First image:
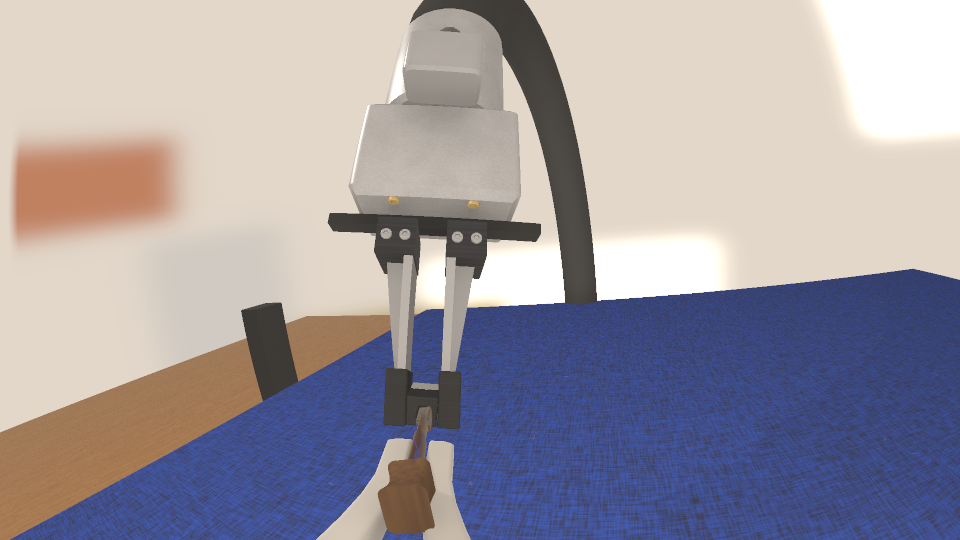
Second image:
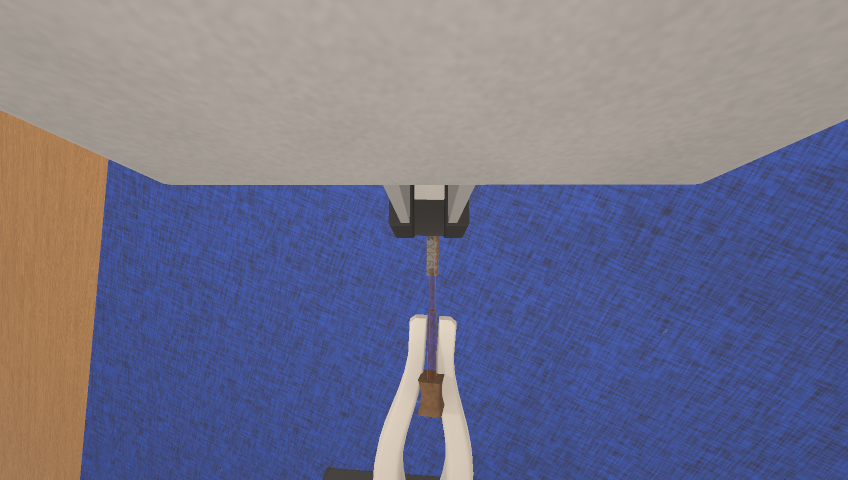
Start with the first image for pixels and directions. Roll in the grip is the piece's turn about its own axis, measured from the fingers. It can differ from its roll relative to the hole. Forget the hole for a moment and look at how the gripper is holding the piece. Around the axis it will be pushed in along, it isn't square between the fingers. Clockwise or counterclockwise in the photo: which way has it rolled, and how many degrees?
counterclockwise, 10 degrees
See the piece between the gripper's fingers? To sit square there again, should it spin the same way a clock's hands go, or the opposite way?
It should spin the same way as a clock's hands, by 10°.
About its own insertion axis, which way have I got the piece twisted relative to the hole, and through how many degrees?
Counterclockwise, through 12 degrees.
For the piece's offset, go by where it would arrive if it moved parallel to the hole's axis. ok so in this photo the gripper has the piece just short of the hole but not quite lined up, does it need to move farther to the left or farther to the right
farther to the left
